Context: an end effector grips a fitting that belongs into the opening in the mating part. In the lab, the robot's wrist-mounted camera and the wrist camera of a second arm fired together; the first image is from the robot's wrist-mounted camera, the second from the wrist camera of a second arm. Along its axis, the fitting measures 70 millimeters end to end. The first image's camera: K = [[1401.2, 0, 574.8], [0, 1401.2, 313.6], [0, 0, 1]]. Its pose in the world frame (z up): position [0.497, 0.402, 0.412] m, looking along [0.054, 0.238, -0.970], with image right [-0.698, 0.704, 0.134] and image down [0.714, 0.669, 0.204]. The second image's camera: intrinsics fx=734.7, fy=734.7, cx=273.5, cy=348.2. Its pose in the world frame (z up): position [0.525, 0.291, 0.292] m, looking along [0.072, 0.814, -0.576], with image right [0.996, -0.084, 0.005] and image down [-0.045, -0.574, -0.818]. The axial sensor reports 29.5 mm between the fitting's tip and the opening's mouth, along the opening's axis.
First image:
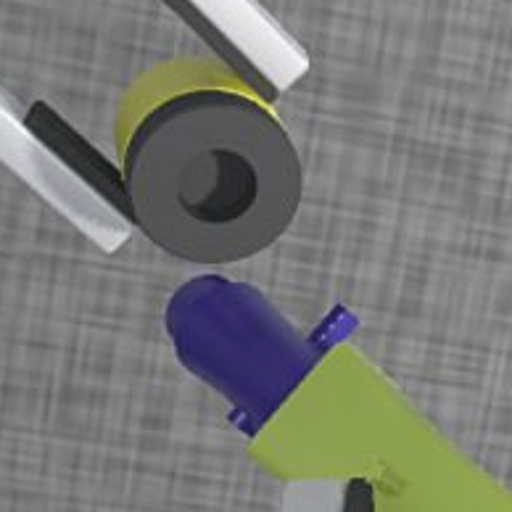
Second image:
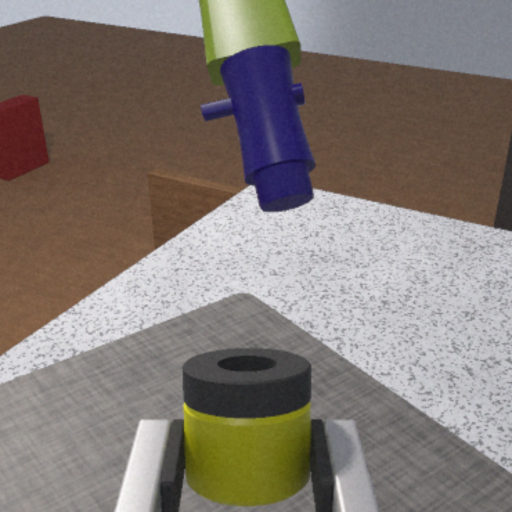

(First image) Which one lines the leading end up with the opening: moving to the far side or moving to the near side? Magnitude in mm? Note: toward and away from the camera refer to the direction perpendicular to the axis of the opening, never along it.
near side, 2.0 mm

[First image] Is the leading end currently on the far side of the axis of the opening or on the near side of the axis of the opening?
far side

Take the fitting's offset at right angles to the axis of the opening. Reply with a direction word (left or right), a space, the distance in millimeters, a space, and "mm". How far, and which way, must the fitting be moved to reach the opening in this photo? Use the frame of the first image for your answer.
right 7.2 mm

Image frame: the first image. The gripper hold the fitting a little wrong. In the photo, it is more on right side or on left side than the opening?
Left side

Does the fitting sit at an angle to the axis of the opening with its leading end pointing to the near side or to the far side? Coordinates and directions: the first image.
near side

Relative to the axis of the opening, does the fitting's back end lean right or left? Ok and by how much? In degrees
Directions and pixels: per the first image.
right, 20 degrees

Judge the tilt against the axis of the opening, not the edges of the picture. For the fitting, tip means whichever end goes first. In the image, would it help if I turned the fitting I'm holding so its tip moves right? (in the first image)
Yes
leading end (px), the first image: (199, 308)
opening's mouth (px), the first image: (217, 186)
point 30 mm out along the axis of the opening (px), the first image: (252, 277)
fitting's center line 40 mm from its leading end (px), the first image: (391, 479)
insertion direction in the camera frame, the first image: [-0.36, -0.45, 0.82]
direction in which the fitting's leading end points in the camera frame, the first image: [-0.67, -0.46, 0.59]
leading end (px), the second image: (287, 203)
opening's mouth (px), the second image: (247, 363)
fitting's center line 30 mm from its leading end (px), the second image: (250, 42)
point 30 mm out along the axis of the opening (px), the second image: (245, 200)
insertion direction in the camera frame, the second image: [0.00, 0.97, 0.25]
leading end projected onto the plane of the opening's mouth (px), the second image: (286, 365)
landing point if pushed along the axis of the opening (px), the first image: (171, 215)

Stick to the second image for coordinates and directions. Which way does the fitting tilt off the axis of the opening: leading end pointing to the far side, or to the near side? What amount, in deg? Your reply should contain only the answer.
near side, 19 degrees

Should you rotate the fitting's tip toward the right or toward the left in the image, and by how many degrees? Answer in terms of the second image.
Toward the left, 13°

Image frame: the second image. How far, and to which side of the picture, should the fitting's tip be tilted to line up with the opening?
13° to the left
